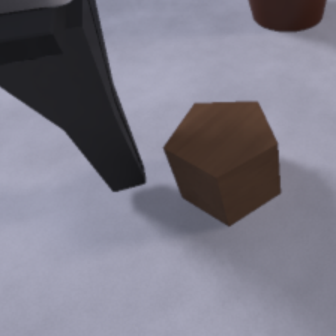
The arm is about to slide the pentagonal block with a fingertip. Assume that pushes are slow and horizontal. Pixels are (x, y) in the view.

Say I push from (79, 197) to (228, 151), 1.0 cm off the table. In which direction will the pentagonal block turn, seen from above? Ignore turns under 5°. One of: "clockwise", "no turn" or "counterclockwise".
clockwise
